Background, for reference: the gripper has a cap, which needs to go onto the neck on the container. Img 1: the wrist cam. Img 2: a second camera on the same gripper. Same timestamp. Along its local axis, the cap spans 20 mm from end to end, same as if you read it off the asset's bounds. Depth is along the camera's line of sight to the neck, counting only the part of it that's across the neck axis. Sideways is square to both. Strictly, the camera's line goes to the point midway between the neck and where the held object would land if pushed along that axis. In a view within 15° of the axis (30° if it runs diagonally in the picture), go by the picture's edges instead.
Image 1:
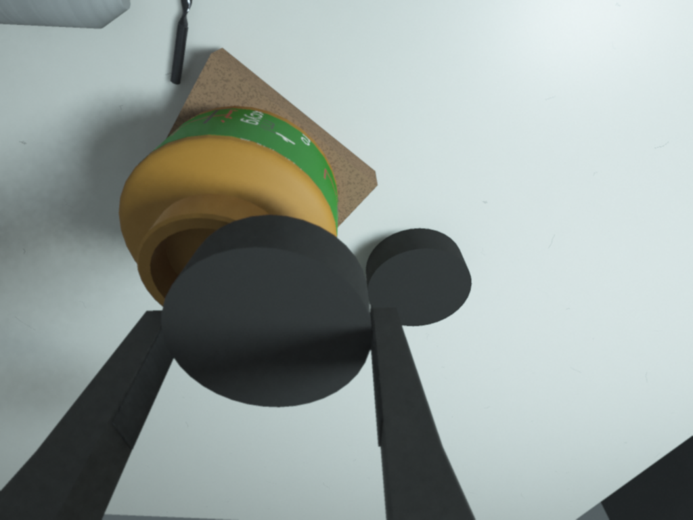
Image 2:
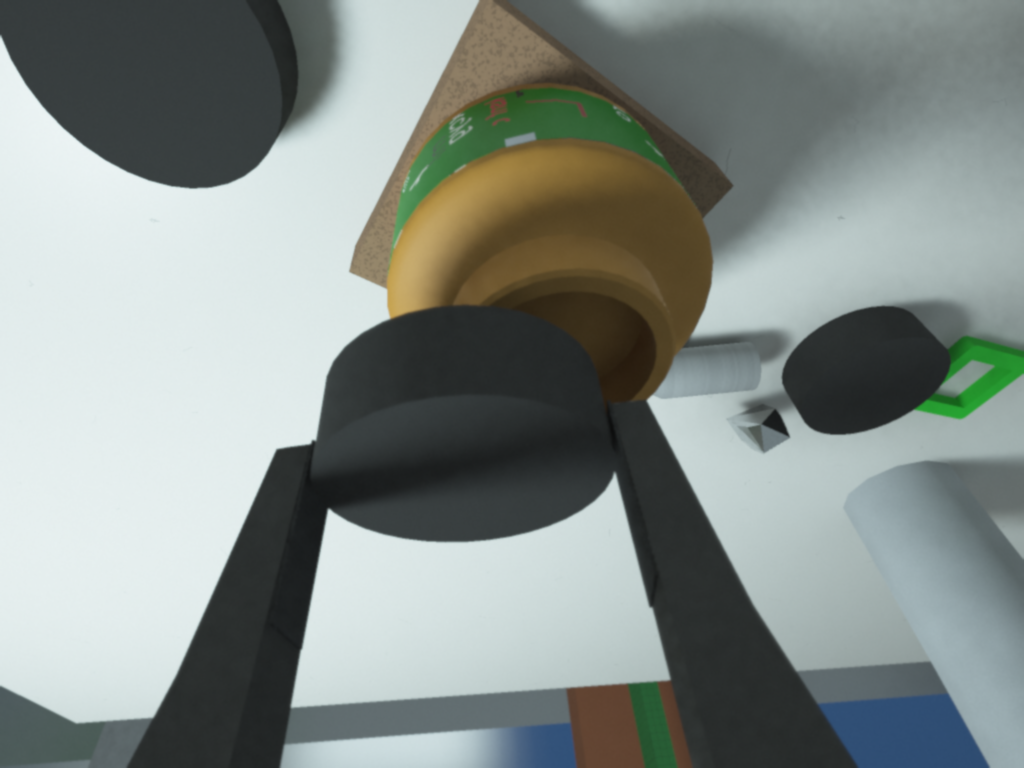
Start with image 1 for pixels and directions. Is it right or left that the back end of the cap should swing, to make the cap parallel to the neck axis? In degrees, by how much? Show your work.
Leading end at [279, 296]
20 mm back along its center line: [268, 337]
If it were straight, that would be at [269, 343]
The difference has a component of 2.7 px left
At about 3.52 px/mm, that's 2.7 / 3.52 = 0.8 mm
Its back end leans asin(0.8 / 20) = 2° that way, so its leading end points right
Final answer: right, 2°

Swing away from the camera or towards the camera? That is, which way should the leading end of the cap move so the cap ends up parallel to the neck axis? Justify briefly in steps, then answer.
If it were straight, the cap would be seen about 44° from end-on
It's seen about 37° from end-on
Its back end leans 44 - 37 = 7° towards the camera, so its leading end points away from the camera
Final answer: towards

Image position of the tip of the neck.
[215, 281]

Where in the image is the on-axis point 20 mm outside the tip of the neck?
[197, 324]

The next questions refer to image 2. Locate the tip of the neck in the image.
[563, 368]

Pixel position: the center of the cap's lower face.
[464, 401]

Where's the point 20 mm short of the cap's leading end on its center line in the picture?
[467, 482]

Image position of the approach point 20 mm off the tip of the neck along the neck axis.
[577, 436]

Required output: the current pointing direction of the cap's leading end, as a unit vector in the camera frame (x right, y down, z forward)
[-0.08, -0.79, 0.61]

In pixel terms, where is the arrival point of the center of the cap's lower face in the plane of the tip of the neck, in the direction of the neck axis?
[464, 378]

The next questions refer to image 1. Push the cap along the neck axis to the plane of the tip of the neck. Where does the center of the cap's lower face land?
[281, 282]
